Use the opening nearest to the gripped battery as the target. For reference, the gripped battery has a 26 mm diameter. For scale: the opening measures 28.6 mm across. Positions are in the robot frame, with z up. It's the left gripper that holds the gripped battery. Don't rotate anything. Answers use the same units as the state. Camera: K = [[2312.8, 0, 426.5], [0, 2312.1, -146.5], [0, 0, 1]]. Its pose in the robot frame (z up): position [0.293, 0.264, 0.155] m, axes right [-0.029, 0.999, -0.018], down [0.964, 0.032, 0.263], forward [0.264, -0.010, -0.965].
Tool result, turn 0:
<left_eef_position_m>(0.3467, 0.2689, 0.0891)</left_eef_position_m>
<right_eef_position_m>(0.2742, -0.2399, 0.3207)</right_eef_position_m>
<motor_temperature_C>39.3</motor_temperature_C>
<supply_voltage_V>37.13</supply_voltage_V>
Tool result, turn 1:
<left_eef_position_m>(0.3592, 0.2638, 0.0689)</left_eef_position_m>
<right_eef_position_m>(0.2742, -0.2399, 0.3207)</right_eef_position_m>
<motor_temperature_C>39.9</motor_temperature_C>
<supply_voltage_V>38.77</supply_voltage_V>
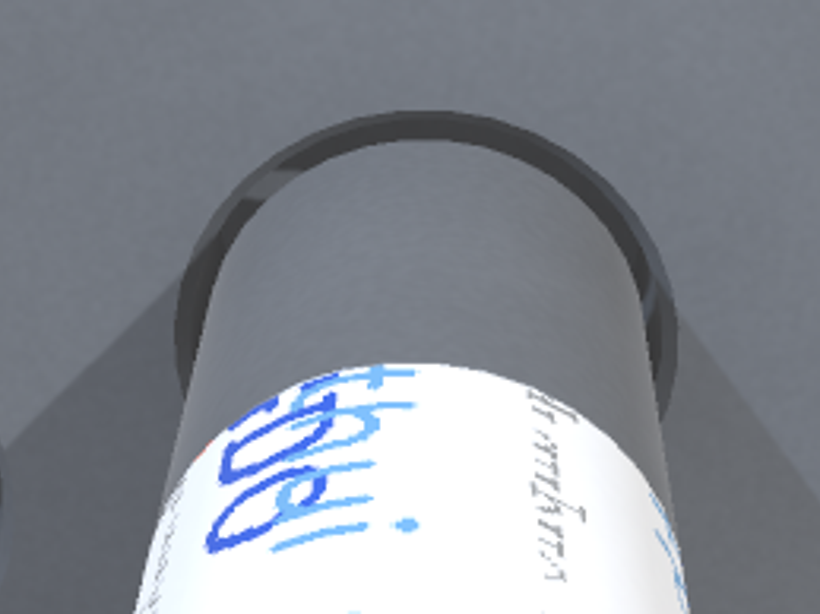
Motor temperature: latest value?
39.9 C
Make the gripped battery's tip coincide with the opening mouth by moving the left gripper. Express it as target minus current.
(0.0012, 0.0000, -0.0017)
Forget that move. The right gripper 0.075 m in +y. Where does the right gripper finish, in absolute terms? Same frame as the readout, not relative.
(0.2742, -0.1649, 0.3207)
